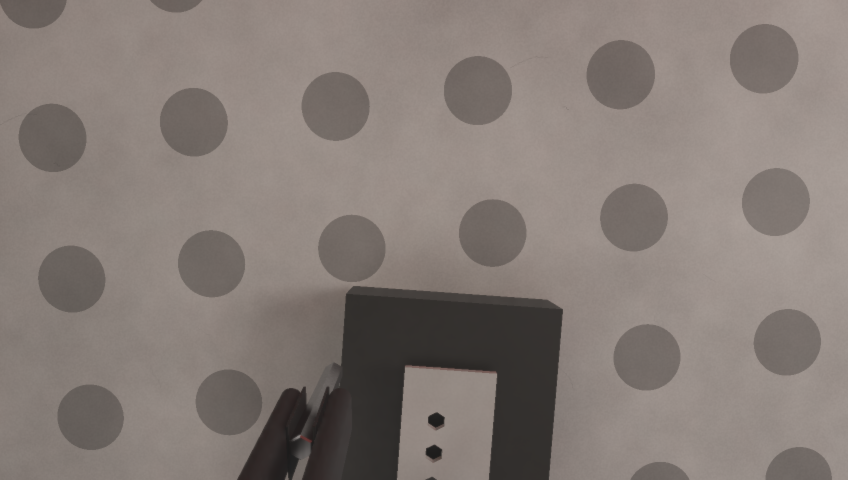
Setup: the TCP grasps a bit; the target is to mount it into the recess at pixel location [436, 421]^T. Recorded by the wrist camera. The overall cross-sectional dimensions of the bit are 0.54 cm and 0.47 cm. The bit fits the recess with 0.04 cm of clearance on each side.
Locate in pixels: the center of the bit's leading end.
[334, 370]
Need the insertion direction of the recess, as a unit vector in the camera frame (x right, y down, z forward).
[0.00, -0.04, 1.00]
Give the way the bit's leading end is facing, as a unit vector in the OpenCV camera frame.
[0.01, -0.11, 0.99]
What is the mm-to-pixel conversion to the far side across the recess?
3.0
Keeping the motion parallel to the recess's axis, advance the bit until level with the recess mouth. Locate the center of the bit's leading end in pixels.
[345, 350]
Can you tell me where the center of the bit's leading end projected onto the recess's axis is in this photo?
[439, 453]
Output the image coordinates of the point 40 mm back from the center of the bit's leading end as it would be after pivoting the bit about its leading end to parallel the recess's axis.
[303, 427]
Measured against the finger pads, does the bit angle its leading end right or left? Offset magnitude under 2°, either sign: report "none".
none
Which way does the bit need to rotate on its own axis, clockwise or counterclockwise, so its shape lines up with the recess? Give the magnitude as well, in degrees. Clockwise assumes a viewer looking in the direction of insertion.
clockwise, 4°
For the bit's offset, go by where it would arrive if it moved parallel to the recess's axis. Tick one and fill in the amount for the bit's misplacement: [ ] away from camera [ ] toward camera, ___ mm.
Toward camera, 19.1 mm
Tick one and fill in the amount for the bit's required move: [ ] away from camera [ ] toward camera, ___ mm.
Away from camera, 19.1 mm
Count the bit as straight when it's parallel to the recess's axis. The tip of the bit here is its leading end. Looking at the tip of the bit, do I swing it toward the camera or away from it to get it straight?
Away
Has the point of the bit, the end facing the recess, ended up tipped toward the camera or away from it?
Toward the camera
